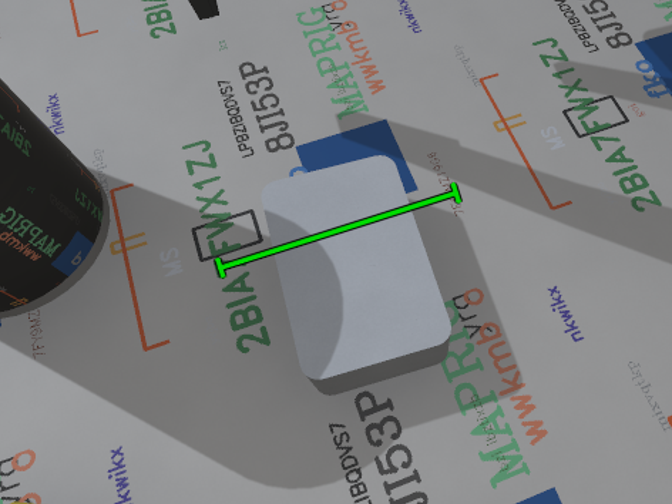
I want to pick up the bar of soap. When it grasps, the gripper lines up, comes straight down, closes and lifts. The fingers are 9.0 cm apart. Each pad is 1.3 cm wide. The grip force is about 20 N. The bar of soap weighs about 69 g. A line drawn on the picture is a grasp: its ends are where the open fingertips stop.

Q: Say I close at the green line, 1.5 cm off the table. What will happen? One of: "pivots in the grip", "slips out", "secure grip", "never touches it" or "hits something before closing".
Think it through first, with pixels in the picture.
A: Open fingertips: (220, 267) and (456, 193)
Way in: clear.
The fingers overlap it by 0.8 cm from their tips.
Width at the pads: 5.0 cm
Once gripped, the pads press on it head-on.
Weight: about 69 g
Center of mass: (355, 272), 1.7 cm horizontally from the middle of where it's gripped
The pads can hold that.
Answer: secure grip
